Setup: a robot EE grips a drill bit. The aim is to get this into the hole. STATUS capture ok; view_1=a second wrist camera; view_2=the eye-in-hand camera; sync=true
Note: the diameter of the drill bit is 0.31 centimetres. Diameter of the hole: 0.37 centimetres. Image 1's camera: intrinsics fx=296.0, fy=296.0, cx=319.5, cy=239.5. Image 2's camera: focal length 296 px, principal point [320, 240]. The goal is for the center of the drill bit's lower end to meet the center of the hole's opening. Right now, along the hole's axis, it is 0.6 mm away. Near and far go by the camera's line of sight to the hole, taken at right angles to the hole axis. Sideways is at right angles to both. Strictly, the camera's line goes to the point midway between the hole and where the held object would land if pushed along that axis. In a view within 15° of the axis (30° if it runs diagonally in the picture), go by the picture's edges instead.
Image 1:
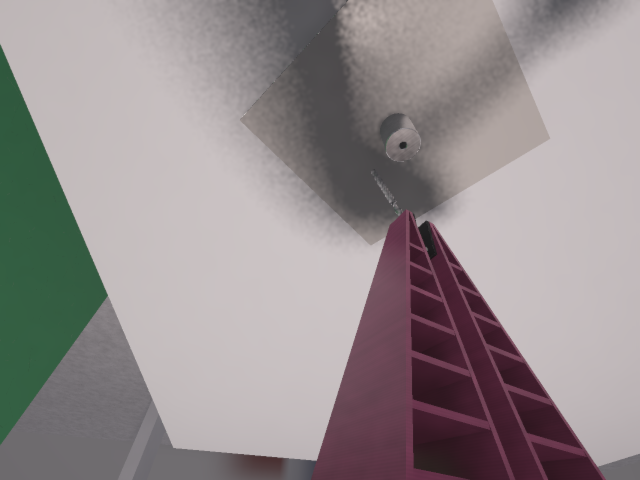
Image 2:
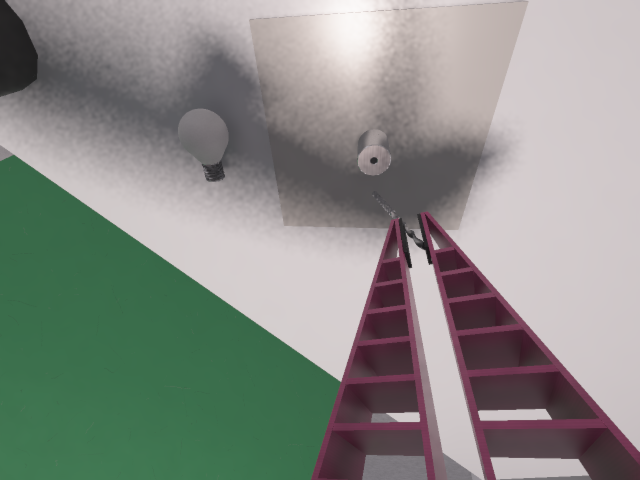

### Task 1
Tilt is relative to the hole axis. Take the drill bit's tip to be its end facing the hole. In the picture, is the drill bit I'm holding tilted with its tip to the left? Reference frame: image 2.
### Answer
Yes

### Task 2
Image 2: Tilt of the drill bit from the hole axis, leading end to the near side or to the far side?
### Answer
Far side

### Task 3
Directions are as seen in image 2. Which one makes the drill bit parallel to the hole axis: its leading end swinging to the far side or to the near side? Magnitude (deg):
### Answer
5° to the near side

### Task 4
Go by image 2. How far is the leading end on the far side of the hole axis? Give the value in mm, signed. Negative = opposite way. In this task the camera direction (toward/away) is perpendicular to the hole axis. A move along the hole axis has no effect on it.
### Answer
19.3

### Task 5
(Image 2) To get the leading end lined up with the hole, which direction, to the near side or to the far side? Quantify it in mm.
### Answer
19.3 mm to the near side
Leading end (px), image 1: [373, 171]
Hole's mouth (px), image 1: [403, 145]
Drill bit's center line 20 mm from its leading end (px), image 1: [388, 195]
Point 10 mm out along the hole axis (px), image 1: [406, 154]
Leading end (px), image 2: [374, 193]
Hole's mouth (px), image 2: [373, 160]
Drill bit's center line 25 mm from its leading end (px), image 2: [392, 213]
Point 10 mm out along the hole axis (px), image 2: [374, 169]
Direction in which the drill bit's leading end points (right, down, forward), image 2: [-0.21, -0.52, 0.83]
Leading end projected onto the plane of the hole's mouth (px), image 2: [374, 192]
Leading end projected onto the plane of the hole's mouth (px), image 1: [373, 170]

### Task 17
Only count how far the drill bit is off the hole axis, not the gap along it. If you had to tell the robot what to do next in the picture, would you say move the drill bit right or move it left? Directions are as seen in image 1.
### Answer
I'd say move it right.

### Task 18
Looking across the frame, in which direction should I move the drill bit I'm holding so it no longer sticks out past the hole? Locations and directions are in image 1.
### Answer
To the right.
